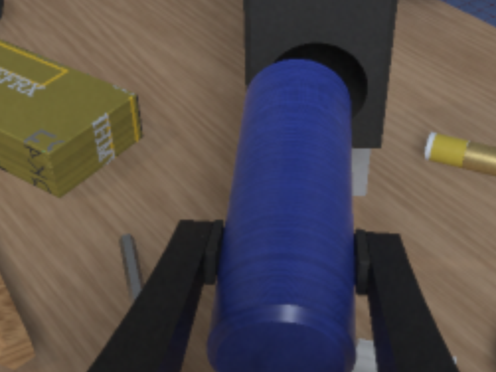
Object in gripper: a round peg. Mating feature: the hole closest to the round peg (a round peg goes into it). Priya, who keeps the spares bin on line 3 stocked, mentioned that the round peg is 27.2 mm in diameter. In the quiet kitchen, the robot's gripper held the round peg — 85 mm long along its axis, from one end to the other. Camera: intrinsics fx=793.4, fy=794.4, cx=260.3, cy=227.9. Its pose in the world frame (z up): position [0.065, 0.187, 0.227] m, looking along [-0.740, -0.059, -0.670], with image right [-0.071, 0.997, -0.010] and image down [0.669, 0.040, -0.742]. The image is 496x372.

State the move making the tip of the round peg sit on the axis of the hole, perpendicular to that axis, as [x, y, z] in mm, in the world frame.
[0.0, 4.7, -0.9]
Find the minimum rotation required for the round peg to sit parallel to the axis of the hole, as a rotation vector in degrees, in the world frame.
[0, 0, 0]
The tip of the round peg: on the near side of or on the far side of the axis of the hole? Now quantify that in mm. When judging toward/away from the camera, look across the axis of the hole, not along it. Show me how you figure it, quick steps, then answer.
Tip at [297, 101], hole at [316, 88]
Gap along the axis ≈ 7.9 mm
Pushed straight in, it lands at [298, 85]
Its miss has a component of 2.7 px to the near side
Scale that way ≈ 3.25 px/mm
Offset = 2.7 / 3.25 = 0.8 mm
So: Near side, 0.8 mm
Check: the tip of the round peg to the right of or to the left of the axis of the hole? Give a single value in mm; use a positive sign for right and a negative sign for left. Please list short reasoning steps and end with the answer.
Tip at [297, 101], hole at [316, 88]
Gap along the axis ≈ 7.9 mm
Pushed straight in, it lands at [298, 85]
Its miss has a component of 17.7 px left
Scale that way ≈ 3.77 px/mm
Offset = 17.7 / 3.77 = 4.7 mm
So: -4.7
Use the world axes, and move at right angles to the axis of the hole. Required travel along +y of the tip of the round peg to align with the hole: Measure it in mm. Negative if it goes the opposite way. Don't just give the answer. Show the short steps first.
Move right ≈ 4.7 mm, along [0.00, 1.00, -0.01]
Move to the far side ≈ 0.8 mm, along [0.00, -0.01, -1.00]
y: 4.7 × 1.0 + 0.8 × -0.01 = 4.7 mm
So: 4.7
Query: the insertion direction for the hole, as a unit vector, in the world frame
[-1.00, 0.00, 0.00]
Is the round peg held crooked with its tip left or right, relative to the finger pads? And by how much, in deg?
0 degrees
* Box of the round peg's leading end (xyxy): [253, 62, 342, 138]
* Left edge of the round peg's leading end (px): [252, 100]
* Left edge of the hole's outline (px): [264, 86]
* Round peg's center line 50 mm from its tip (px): [288, 232]
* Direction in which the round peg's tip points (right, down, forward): [0.07, -0.67, 0.74]
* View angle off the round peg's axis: 33 degrees
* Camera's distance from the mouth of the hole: 21.5 cm
